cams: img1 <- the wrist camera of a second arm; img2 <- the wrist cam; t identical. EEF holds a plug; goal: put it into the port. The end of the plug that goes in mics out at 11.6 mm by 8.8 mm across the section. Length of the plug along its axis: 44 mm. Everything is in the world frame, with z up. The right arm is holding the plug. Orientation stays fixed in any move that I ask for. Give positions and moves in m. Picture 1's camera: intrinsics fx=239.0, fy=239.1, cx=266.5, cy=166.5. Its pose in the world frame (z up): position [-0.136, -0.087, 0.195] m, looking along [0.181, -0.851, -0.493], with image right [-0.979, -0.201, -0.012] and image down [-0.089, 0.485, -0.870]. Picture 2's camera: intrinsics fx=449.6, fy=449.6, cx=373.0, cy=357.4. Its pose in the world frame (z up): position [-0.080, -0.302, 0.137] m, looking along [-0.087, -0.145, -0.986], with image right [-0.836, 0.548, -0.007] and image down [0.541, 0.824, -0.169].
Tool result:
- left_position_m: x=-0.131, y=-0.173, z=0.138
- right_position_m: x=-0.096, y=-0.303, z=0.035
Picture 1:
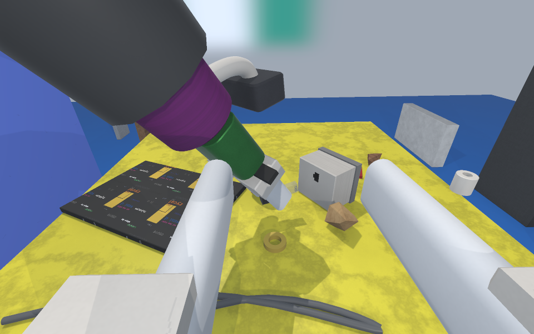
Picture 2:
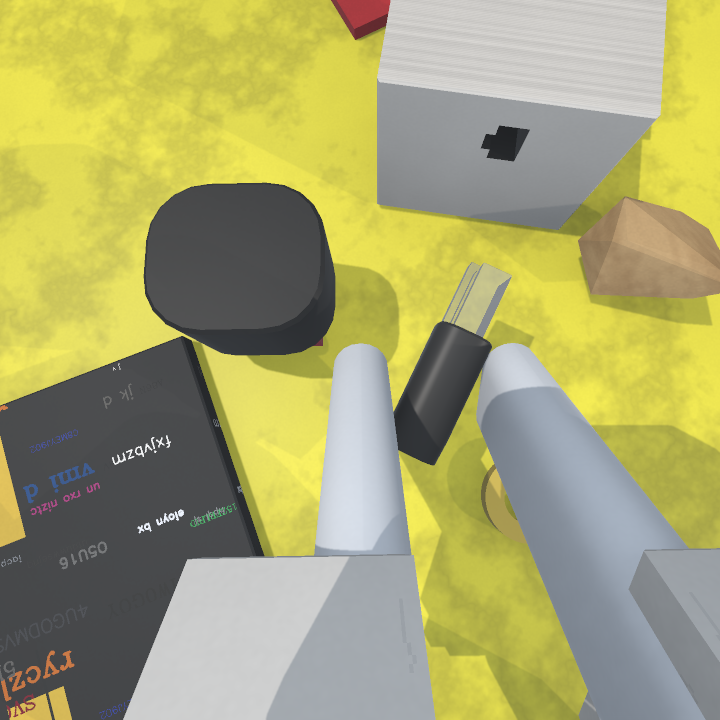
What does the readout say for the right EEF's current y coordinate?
-0.303

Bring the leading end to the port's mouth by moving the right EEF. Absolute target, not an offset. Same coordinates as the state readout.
x=-0.118, y=-0.327, z=0.035

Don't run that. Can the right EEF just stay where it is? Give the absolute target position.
x=-0.096, y=-0.303, z=0.035
